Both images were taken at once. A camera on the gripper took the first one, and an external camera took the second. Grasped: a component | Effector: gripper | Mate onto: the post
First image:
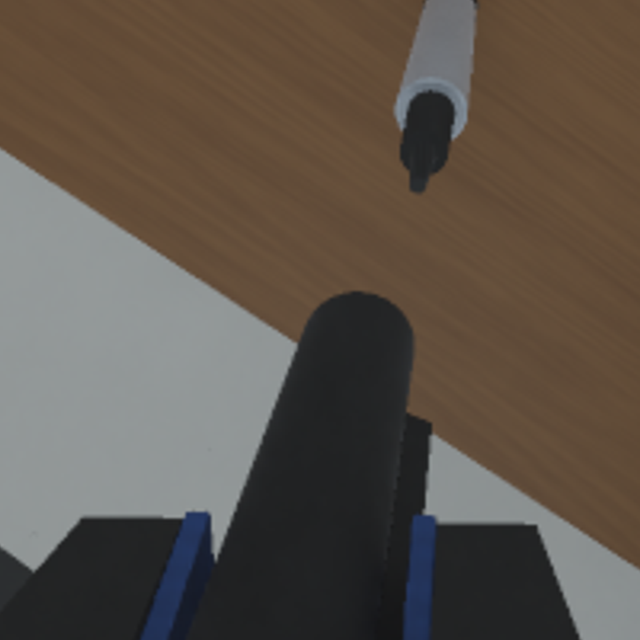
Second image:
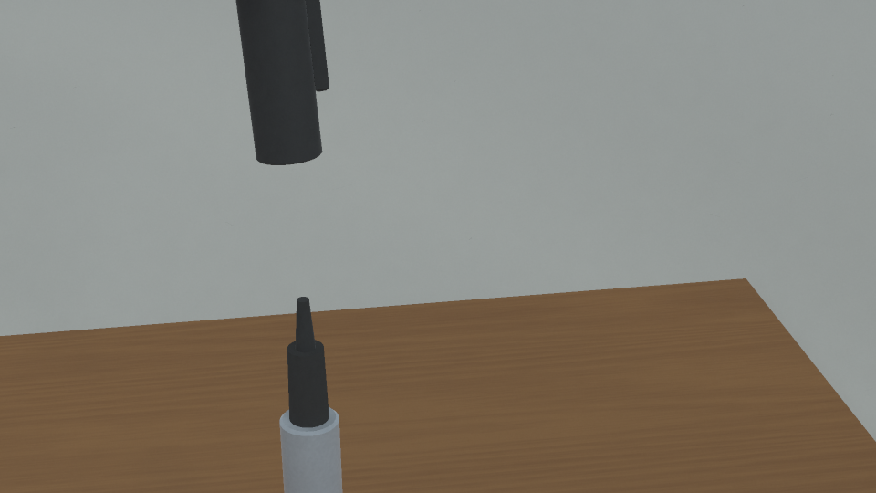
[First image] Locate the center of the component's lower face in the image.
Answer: [358, 343]

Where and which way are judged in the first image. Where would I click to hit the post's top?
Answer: [417, 185]

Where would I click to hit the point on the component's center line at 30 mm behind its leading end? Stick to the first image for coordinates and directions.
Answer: [303, 560]

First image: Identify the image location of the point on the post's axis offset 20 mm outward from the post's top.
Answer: [402, 267]

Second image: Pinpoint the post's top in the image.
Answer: [302, 299]

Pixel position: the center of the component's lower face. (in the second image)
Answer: [289, 156]

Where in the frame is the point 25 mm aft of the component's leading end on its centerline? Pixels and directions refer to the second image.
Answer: [272, 12]

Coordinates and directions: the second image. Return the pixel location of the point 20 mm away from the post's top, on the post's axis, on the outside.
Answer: [297, 199]

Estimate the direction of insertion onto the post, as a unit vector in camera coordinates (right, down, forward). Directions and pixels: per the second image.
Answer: [0.01, 0.91, 0.42]

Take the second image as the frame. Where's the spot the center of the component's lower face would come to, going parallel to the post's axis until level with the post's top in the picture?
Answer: [298, 310]

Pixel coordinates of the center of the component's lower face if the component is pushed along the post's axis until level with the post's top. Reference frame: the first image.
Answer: [391, 204]

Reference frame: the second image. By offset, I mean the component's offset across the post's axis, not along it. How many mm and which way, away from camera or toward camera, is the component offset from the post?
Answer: 4.4 mm toward the camera.

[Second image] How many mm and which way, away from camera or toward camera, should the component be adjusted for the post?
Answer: 4.4 mm away from the camera.

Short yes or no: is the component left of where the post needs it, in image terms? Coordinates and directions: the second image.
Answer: Yes

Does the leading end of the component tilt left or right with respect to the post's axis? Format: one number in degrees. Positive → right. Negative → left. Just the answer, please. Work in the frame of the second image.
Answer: 4

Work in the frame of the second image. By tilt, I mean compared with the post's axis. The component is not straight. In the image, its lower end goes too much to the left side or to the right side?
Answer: right

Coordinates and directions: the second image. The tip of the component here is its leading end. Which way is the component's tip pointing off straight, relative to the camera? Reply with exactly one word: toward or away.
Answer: toward

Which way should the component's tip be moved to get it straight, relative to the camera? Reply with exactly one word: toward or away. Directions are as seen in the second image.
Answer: away

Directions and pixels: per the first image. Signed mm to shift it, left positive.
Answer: -2.9 mm
